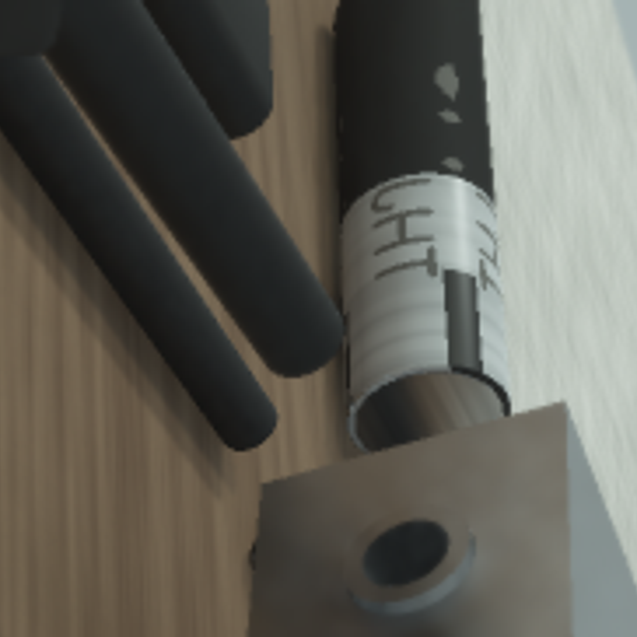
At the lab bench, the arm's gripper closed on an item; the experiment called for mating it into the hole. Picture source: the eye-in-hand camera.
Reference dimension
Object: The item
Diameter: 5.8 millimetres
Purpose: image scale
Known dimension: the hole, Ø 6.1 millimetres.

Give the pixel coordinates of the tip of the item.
(304,342)

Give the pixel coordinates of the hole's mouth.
(405,553)

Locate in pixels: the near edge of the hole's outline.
(418,580)

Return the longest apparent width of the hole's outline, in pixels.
93

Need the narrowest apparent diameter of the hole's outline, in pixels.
59

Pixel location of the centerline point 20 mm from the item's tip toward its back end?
(185,166)

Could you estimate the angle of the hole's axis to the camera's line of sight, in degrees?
49

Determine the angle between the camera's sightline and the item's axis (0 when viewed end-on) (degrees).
39

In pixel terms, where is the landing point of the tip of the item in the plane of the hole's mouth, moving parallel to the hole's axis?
(368,474)

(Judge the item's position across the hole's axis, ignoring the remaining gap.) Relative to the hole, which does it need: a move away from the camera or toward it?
toward

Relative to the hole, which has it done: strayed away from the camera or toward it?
away

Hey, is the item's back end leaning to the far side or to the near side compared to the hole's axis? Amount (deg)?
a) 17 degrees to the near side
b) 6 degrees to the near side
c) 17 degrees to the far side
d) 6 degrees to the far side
a

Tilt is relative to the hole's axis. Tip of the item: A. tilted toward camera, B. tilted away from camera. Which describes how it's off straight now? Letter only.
B

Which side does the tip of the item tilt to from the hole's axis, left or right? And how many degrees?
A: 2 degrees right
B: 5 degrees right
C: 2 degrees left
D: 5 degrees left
B

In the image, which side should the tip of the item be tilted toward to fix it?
Left
